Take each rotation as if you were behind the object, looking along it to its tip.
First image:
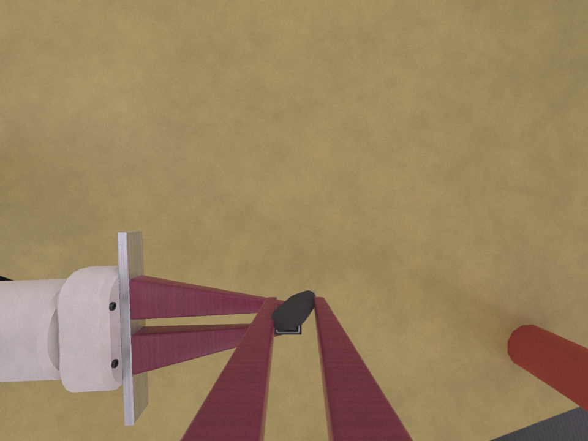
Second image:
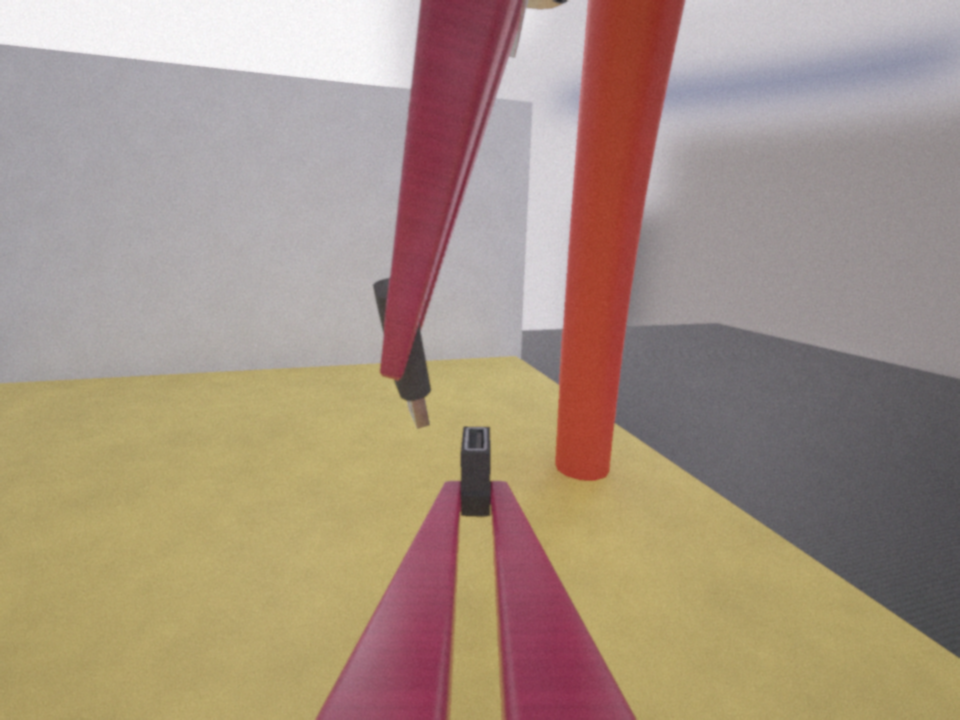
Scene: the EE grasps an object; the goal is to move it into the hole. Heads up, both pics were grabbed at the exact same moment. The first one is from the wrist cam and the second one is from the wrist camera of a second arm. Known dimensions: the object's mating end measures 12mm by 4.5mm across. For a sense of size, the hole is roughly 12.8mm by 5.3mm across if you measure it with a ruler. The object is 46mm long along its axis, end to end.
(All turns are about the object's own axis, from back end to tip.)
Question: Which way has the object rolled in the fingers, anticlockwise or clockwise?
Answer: anticlockwise
